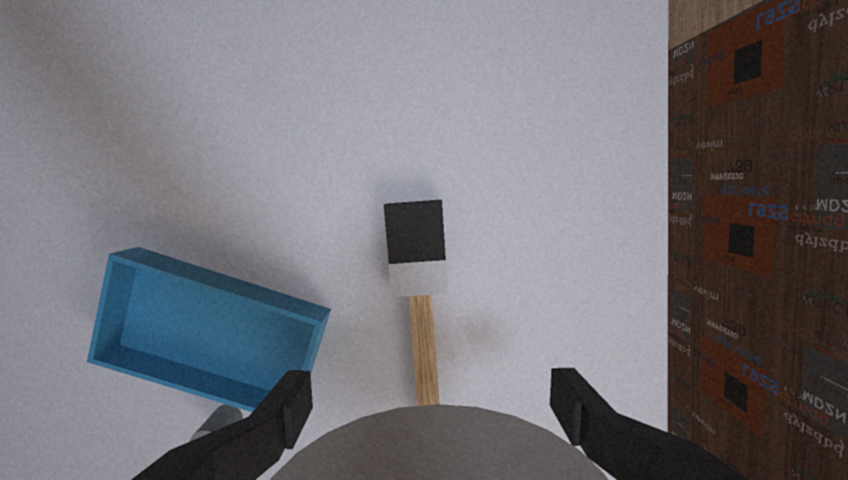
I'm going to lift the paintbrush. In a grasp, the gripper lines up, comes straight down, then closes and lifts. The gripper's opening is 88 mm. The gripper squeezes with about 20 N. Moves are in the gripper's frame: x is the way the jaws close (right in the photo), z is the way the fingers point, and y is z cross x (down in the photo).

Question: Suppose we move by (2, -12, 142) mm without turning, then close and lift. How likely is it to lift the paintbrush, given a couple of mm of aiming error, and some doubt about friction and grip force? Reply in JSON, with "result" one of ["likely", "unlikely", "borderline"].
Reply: {"result": "borderline"}
